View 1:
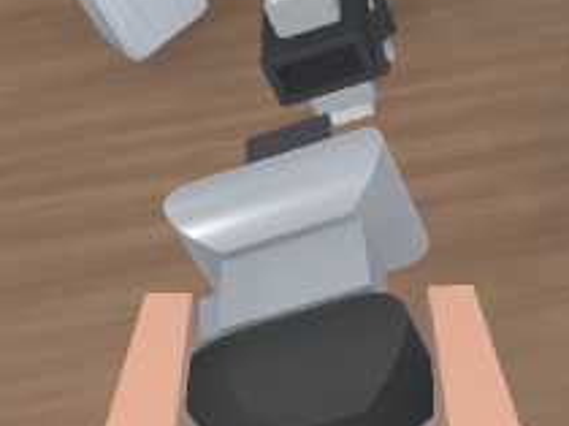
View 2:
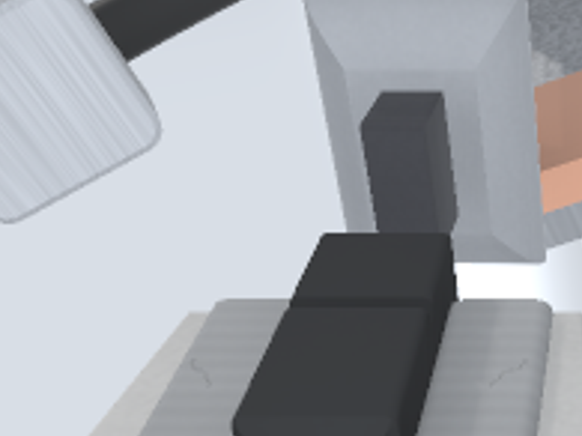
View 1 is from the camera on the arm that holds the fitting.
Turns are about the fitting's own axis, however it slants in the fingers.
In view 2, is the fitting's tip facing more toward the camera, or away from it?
toward

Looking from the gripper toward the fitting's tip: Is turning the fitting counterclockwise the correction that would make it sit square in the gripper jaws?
no
